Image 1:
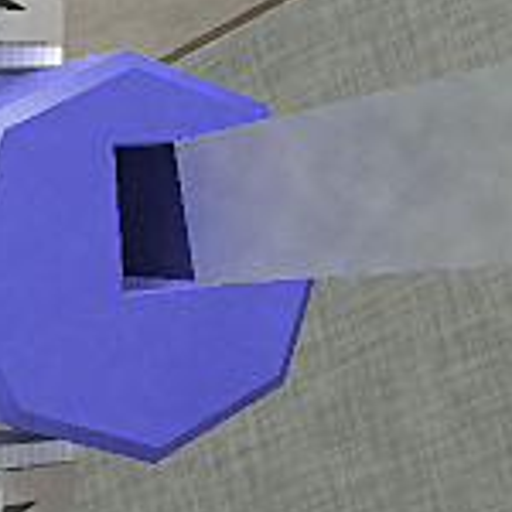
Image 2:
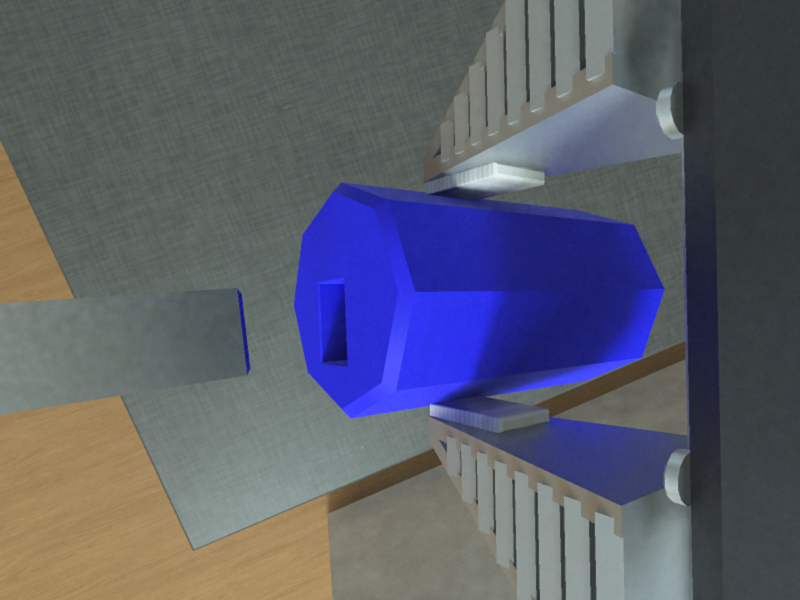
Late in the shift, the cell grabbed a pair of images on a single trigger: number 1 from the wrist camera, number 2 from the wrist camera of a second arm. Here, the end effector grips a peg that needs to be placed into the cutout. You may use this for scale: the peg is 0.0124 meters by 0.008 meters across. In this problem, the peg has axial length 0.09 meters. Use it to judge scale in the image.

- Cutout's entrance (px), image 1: (167, 215)
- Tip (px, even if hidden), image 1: (224, 207)
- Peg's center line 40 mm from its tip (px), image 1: (462, 171)
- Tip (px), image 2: (239, 332)
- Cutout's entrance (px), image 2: (331, 322)
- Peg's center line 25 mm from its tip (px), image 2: (35, 355)
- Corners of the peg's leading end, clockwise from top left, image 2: (228, 299), (241, 294), (250, 368), (236, 369)
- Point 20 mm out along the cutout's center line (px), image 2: (208, 328)
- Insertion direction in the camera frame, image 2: [0.83, -0.02, 0.56]
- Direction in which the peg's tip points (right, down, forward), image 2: [0.82, -0.08, 0.57]
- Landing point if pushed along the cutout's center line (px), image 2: (335, 327)
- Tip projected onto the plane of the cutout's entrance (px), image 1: (153, 207)
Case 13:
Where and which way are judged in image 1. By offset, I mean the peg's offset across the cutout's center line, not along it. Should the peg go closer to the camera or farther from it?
Farther
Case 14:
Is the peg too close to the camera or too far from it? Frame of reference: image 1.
Too close
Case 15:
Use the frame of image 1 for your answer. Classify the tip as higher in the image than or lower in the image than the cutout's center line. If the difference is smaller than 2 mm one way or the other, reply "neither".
neither
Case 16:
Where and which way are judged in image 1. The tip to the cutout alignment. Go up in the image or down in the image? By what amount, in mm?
Down, 1 mm
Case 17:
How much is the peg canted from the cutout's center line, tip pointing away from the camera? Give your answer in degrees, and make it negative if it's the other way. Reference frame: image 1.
1
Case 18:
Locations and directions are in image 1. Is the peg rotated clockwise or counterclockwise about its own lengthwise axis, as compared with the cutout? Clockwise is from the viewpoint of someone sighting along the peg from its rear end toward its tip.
Counterclockwise
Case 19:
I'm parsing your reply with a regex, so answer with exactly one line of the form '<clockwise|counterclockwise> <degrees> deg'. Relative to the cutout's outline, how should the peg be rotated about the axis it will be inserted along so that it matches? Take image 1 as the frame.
clockwise 4 deg
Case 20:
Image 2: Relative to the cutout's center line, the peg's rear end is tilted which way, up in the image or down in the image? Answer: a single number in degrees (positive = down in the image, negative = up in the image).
3
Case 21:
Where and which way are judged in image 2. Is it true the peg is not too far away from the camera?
Yes
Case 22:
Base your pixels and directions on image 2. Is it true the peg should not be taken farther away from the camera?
No
